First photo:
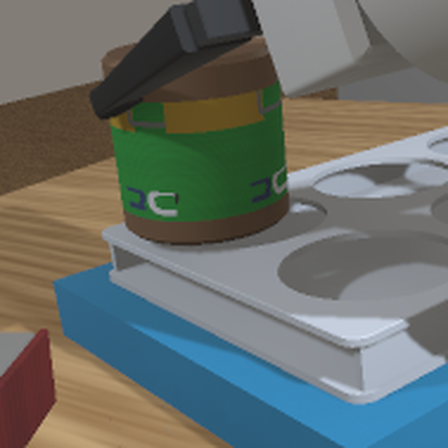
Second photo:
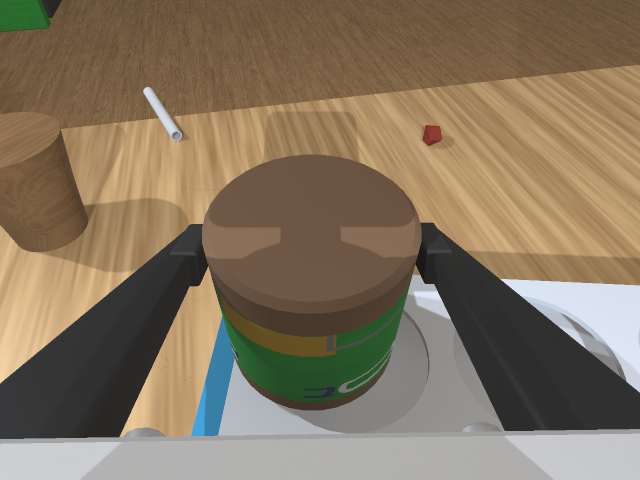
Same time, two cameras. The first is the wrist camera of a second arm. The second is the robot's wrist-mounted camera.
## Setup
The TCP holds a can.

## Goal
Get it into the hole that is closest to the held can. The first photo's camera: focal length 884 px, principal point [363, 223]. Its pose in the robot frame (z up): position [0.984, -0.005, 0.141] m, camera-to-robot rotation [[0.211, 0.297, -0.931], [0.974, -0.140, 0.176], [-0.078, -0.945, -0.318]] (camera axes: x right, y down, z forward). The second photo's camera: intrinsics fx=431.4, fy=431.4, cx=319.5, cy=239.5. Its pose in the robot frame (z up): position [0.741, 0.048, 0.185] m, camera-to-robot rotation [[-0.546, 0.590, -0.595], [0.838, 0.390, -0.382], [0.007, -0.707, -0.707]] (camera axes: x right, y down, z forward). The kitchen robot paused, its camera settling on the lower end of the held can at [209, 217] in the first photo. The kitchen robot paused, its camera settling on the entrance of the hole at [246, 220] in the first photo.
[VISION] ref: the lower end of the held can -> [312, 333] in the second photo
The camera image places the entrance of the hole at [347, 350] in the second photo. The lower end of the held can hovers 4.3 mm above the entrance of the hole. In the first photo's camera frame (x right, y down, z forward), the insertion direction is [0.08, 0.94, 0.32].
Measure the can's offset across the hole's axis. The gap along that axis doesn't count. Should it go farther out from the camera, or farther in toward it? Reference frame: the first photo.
Farther out from the camera, 3.6 mm.
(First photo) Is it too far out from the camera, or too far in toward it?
Too far in toward the camera, 3.6 mm.
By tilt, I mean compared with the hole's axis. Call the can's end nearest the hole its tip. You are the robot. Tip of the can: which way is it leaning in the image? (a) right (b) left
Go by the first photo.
b
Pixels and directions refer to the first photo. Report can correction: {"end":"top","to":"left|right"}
{"end":"top","to":"left"}
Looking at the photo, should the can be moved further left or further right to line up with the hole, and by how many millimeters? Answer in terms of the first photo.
Further right, 13.6 mm
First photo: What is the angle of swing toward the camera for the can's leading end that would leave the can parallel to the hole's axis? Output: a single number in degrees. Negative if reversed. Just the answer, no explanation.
+2
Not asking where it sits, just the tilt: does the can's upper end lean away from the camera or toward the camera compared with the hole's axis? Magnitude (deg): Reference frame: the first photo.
Toward, 2°
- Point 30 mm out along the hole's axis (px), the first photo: [236, 143]
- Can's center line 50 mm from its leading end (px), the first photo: [193, 83]
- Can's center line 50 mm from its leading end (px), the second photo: [312, 246]
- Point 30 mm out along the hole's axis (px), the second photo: [352, 303]
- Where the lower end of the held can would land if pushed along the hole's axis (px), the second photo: [312, 339]
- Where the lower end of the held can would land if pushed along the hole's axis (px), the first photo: [210, 228]
